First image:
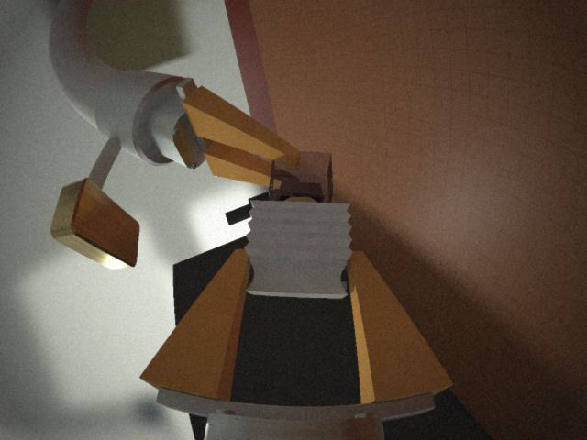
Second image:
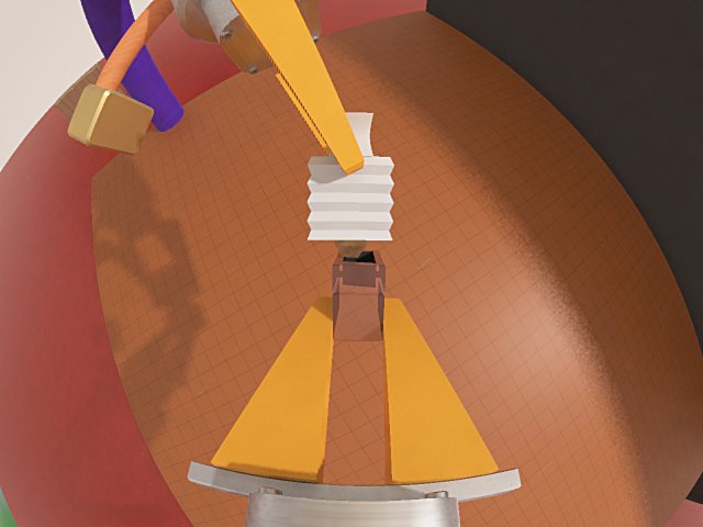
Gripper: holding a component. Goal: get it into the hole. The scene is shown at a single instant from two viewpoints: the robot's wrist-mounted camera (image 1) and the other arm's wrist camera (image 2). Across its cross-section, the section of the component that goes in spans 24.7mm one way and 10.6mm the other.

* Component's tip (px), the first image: (300, 199)
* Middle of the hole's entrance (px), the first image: (300, 202)
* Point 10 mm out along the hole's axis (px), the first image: (299, 219)
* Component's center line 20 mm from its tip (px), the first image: (299, 236)
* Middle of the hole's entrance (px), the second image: (359, 256)
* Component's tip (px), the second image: (350, 254)
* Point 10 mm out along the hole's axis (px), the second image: (359, 230)
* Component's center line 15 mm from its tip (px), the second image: (350, 215)
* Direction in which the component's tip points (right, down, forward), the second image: [-0.01, 0.98, 0.20]
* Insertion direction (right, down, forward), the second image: [-0.01, 0.98, 0.20]
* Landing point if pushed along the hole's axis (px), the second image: (350, 256)
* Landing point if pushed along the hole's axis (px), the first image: (300, 198)
